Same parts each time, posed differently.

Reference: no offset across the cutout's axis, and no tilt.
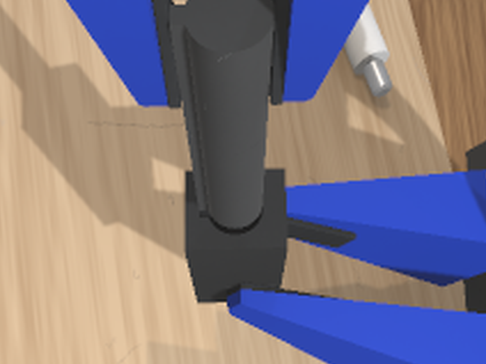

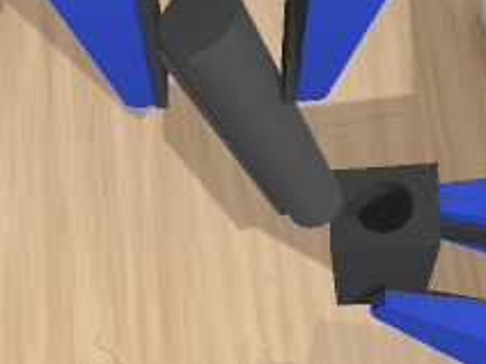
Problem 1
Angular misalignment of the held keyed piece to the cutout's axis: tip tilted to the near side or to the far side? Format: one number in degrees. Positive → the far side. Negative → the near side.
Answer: -1.2
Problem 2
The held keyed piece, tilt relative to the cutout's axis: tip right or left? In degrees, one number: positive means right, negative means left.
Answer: 12.0
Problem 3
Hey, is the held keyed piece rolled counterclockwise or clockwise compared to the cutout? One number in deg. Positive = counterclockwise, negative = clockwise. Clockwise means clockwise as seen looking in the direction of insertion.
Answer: 3.0

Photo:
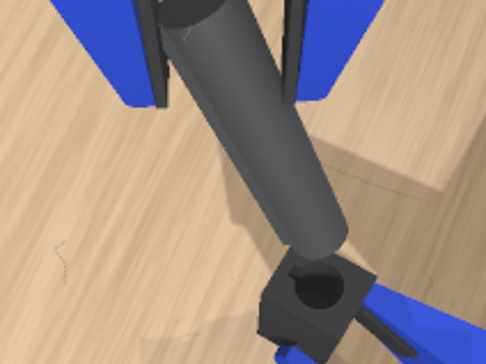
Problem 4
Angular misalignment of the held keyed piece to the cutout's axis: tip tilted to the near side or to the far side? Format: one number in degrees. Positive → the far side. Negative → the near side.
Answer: -6.9
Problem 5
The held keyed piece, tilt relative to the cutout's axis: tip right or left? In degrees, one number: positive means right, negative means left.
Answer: 26.8
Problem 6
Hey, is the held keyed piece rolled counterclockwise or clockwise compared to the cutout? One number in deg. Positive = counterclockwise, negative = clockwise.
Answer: 24.7

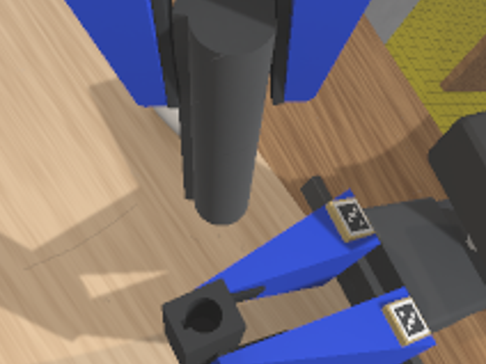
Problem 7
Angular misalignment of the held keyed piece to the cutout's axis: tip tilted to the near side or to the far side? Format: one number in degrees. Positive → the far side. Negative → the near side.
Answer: 1.1
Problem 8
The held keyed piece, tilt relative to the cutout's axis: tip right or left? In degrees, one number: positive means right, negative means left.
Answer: 1.9
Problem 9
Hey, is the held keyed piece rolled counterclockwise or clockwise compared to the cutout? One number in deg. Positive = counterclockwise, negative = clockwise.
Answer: -38.2

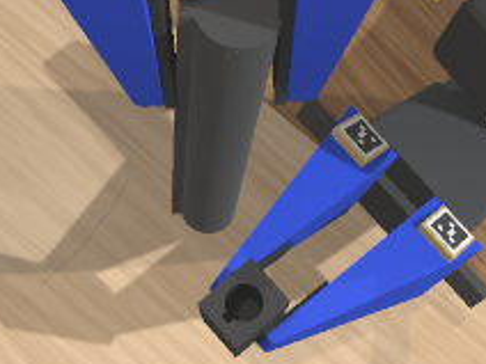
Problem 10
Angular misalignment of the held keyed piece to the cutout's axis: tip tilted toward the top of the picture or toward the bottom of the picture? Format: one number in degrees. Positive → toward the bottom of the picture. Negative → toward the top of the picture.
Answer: 9.4
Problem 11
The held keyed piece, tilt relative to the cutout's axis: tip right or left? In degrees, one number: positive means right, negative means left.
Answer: -6.3
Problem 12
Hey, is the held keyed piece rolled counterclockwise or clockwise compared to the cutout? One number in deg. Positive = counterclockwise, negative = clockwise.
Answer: -39.7
